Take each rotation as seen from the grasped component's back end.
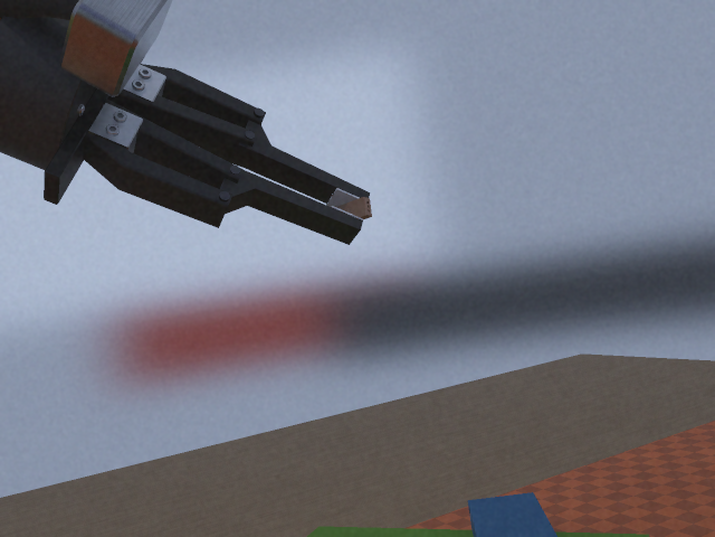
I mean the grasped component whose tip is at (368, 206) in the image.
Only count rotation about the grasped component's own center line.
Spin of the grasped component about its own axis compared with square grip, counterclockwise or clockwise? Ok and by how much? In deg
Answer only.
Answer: clockwise, 29°
